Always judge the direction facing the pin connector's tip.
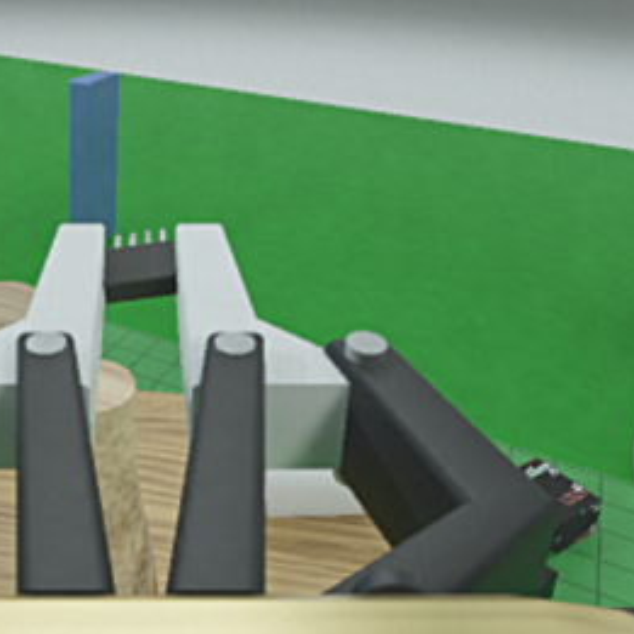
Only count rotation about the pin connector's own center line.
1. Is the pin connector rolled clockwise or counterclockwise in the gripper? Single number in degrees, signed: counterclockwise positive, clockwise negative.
-9
